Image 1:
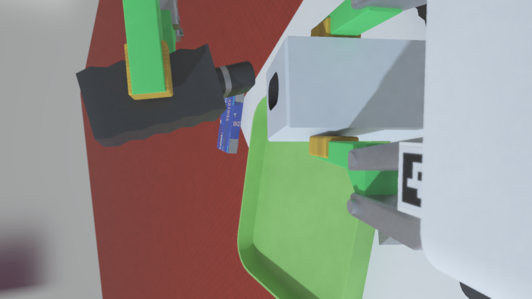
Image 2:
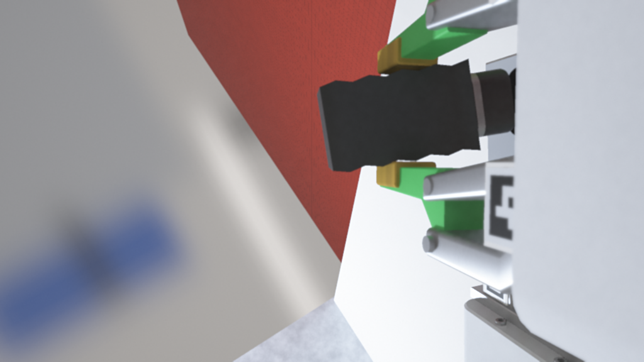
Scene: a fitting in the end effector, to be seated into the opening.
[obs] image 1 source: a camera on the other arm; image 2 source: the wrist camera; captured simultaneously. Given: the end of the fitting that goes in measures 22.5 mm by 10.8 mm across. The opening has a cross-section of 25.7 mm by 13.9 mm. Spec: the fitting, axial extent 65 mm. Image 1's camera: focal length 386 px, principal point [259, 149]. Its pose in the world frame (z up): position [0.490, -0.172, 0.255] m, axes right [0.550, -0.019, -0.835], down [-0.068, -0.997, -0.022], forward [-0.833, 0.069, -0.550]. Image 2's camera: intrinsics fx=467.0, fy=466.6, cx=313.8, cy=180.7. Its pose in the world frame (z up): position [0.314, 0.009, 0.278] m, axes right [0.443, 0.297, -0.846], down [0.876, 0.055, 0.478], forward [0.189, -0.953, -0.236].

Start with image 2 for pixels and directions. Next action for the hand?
Swing the fitting's tail end 9° toward the top of the picture and 15° to the near side, pivoting on its tip. Move the fitting 6 mm to the far side. Then push it straight in.
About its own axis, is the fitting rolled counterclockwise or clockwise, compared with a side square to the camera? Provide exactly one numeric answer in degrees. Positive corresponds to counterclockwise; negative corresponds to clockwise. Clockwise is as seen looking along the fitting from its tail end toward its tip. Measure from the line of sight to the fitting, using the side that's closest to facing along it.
1
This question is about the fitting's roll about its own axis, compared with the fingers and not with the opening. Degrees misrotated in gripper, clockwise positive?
+3°
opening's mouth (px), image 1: [273, 92]
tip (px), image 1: [247, 77]
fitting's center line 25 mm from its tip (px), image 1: [191, 90]
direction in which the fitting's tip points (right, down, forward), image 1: [0.92, -0.27, 0.28]
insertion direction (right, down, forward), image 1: [0.99, -0.01, 0.14]
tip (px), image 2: [506, 100]
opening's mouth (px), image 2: [519, 101]
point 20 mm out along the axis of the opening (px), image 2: [473, 102]
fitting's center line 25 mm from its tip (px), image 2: [436, 111]
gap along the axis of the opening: 11 mm
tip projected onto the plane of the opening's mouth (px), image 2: [531, 100]
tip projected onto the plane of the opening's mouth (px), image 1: [272, 77]
